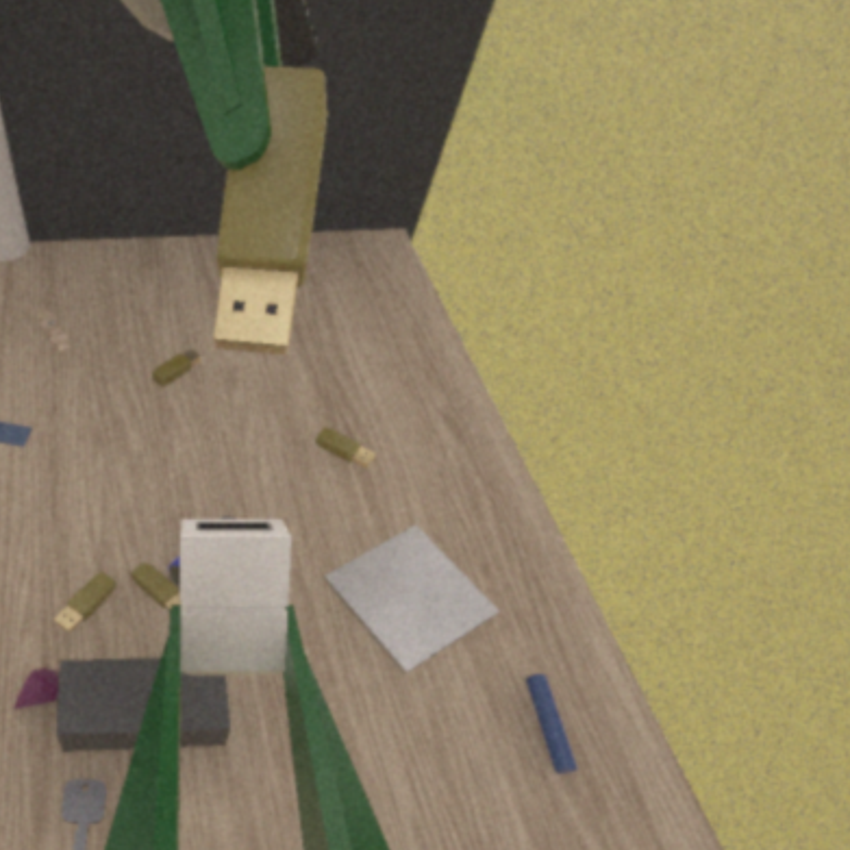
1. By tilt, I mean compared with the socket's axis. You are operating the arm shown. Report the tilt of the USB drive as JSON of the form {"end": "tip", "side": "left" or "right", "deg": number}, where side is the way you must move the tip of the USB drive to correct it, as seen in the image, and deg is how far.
{"end": "tip", "side": "right", "deg": 6}

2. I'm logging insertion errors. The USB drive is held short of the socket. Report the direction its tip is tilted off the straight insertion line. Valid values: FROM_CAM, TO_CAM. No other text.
TO_CAM

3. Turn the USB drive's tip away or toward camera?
away

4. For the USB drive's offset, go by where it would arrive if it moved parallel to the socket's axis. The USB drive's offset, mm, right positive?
2 mm

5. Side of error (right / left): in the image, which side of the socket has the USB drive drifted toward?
Right

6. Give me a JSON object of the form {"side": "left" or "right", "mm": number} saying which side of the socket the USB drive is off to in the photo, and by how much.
{"side": "right", "mm": 2}
